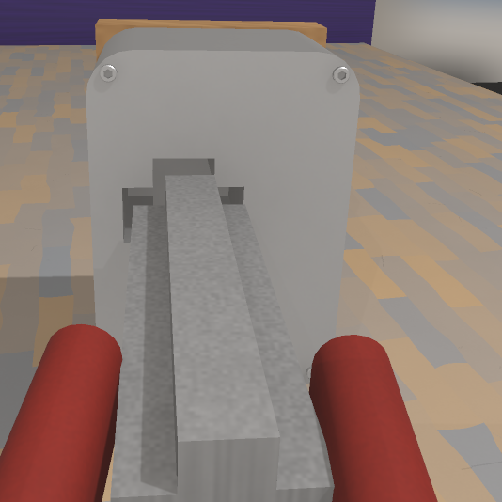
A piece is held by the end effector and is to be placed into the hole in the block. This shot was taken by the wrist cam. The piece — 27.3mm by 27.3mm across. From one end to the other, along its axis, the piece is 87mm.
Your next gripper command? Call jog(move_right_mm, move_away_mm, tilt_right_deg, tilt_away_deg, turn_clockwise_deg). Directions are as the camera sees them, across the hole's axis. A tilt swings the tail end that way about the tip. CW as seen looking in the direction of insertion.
jog(-1.1, 0.4, 0, 0, 0)
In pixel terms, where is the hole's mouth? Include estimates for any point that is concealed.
(183, 215)
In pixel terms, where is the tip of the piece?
(189, 227)
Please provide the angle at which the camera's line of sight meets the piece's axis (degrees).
24.9°
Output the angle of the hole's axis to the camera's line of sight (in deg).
24.0°
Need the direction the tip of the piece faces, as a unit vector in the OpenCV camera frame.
[-0.09, -0.34, 0.94]
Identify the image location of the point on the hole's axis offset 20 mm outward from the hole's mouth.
(187, 250)
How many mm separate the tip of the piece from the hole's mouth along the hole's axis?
8.2 mm
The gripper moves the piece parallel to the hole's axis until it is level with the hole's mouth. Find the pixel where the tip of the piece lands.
(187, 213)
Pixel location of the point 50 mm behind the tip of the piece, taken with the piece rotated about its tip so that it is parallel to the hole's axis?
(204, 347)
